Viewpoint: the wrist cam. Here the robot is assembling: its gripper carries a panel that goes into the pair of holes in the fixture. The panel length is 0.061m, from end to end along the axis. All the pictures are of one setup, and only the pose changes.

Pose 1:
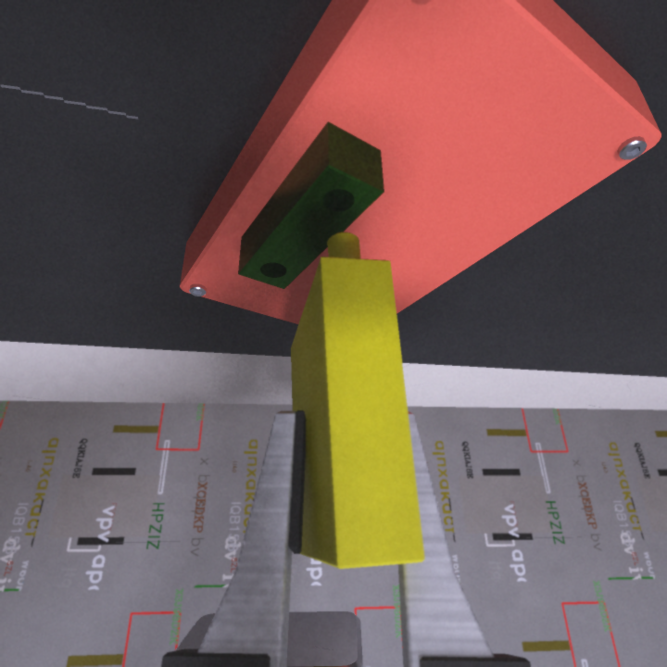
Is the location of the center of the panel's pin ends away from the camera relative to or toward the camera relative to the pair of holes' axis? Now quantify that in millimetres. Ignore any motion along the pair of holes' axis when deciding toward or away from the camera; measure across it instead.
Away, 1 mm

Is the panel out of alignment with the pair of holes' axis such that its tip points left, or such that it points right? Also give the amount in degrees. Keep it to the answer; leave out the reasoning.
Left, 3°

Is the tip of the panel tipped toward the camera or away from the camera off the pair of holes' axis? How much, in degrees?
Toward, 5°

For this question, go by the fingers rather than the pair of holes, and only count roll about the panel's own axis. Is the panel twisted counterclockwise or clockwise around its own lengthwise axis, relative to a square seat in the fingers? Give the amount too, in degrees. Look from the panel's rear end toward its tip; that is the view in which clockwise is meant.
Clockwise, 13°

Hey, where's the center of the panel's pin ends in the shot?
(329, 276)

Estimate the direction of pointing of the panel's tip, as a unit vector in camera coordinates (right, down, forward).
[-0.06, -0.93, 0.37]

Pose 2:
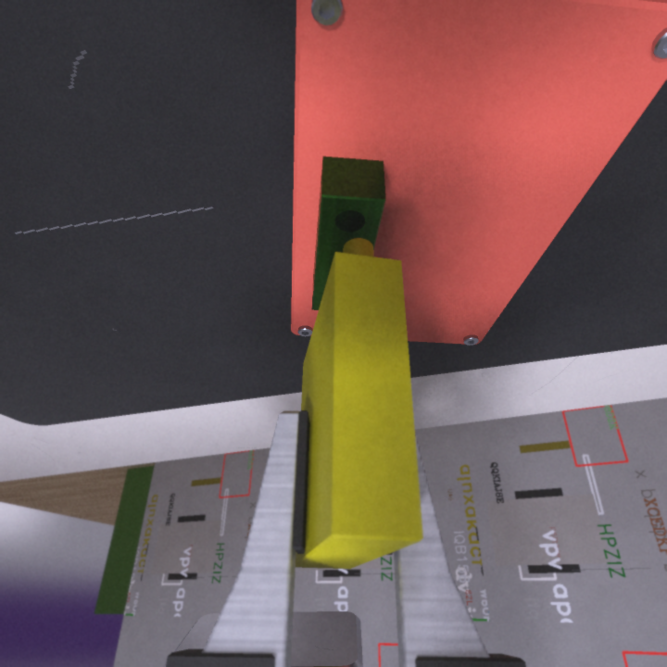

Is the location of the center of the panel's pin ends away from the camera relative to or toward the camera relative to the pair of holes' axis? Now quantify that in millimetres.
Toward, 3 mm

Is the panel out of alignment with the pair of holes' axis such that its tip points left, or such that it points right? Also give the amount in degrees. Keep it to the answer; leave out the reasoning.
0°

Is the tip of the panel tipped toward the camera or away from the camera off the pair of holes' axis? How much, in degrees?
0°

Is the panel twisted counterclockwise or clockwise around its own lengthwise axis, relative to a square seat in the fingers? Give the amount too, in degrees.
Clockwise, 12°

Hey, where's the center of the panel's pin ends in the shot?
(343, 288)

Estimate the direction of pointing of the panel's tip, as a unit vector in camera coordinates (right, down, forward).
[0.01, -0.86, 0.51]

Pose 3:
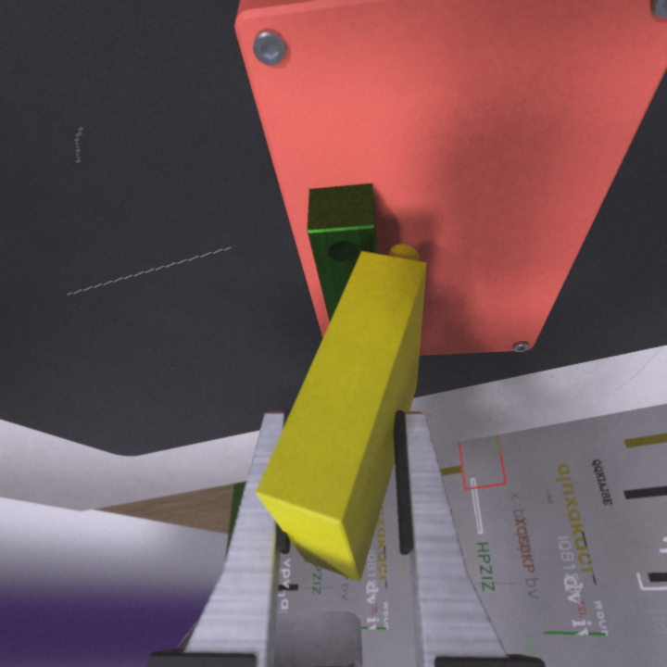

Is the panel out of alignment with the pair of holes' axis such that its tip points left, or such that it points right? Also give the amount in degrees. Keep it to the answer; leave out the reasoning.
Right, 18°

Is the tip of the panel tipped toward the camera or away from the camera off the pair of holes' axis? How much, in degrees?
Away, 5°

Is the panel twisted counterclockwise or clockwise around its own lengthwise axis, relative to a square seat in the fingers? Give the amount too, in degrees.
Counterclockwise, 5°

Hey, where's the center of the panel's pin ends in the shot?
(403, 299)

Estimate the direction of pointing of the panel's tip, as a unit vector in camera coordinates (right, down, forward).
[0.34, -0.78, 0.53]

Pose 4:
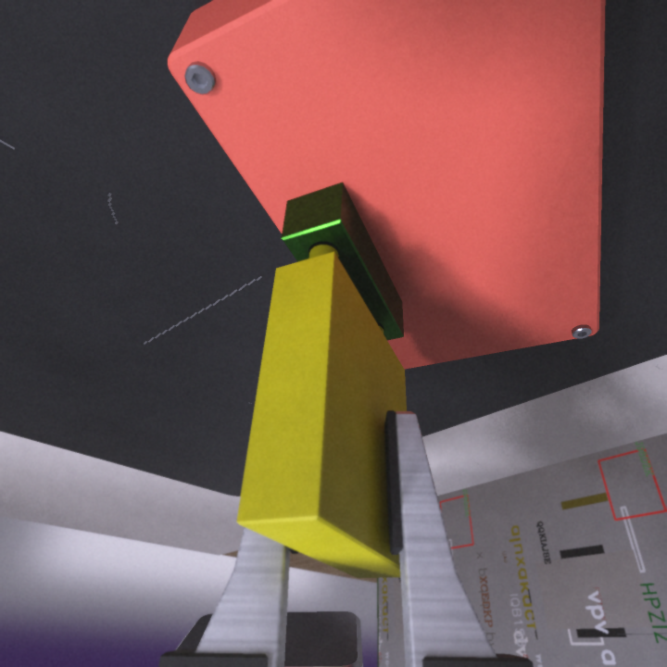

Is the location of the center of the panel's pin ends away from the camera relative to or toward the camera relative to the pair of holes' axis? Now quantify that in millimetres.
0 mm

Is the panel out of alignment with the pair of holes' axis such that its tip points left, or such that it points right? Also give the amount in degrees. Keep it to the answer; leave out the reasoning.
0°

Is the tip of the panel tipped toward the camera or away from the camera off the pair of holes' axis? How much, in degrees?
0°

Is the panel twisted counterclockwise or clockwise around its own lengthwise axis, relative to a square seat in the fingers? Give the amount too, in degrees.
Counterclockwise, 23°

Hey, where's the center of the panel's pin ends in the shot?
(350, 295)

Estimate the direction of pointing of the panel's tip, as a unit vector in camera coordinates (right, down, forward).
[0.05, -0.82, 0.58]

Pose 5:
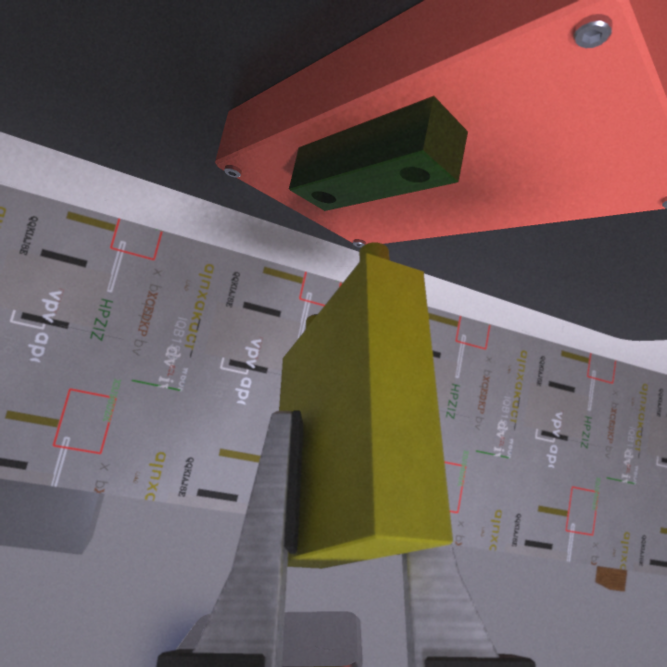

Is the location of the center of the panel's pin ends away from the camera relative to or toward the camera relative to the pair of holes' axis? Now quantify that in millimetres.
0 mm

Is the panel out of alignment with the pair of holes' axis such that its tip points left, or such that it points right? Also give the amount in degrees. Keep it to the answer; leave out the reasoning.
Left, 10°

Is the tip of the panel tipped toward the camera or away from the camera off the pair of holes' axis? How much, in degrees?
Away, 24°

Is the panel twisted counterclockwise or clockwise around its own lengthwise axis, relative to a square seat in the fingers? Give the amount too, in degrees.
Clockwise, 26°

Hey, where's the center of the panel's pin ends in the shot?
(343, 288)

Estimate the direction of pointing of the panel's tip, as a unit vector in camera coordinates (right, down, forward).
[0.01, -0.86, 0.51]

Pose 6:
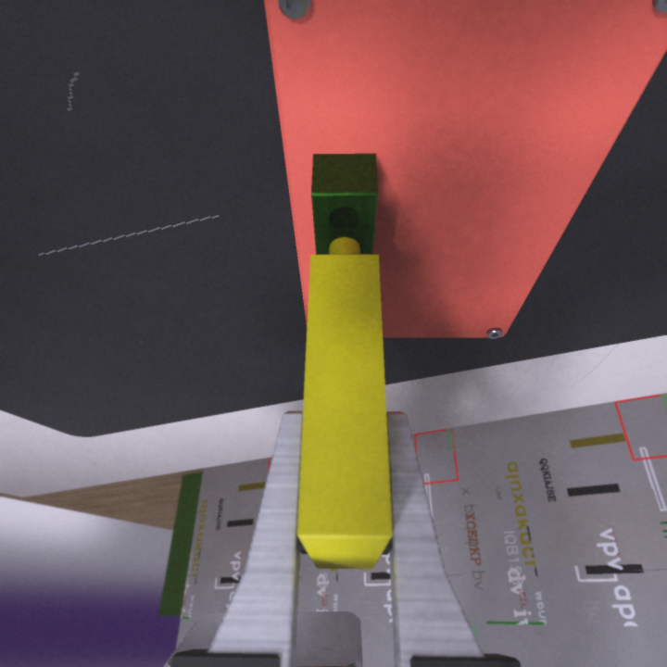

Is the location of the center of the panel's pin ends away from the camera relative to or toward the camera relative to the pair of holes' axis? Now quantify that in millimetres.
0 mm

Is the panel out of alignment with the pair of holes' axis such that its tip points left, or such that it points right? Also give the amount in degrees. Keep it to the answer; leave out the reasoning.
0°

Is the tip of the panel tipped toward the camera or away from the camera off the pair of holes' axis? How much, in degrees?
0°

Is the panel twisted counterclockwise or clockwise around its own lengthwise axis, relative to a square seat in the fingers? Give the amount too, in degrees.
0°

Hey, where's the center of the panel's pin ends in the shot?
(344, 288)

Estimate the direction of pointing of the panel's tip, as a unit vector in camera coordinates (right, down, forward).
[0.01, -0.86, 0.51]

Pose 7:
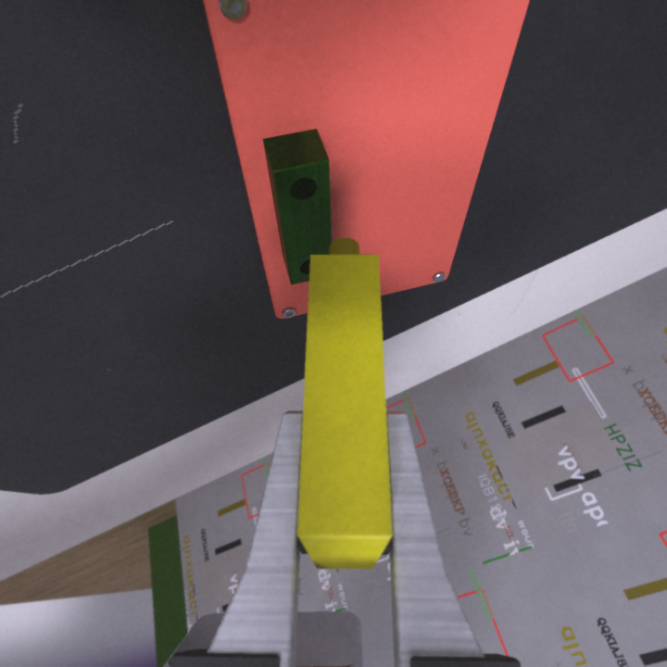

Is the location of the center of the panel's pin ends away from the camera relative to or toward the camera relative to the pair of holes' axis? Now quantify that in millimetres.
Toward, 6 mm

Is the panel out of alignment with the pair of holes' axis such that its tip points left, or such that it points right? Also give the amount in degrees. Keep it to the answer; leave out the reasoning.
Right, 16°

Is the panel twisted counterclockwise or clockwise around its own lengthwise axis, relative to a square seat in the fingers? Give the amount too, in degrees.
0°

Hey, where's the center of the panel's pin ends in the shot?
(344, 288)

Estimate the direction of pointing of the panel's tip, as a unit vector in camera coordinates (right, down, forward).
[0.01, -0.86, 0.51]
